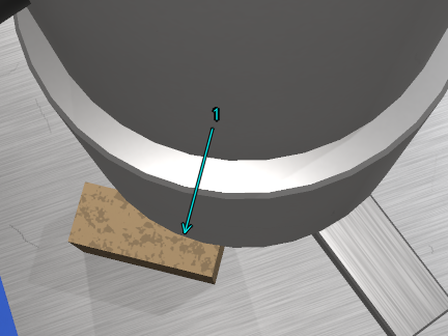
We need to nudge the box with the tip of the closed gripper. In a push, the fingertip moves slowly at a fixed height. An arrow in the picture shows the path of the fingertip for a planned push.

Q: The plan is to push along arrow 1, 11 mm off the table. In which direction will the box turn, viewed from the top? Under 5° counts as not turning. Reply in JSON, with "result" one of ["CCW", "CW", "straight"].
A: {"result": "CW"}

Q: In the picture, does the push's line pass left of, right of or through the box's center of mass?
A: Right of it

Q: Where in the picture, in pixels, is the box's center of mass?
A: (152, 235)

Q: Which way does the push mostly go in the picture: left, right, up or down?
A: down

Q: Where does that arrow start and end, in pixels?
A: From (212, 128) to (184, 232)
